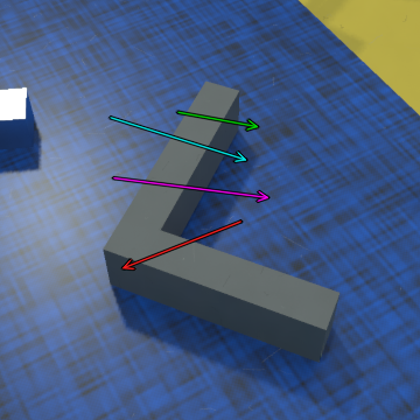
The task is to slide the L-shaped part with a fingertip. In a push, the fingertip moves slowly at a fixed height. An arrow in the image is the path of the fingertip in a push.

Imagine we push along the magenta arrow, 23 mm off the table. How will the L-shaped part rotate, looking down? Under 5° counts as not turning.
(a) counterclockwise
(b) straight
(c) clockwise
c
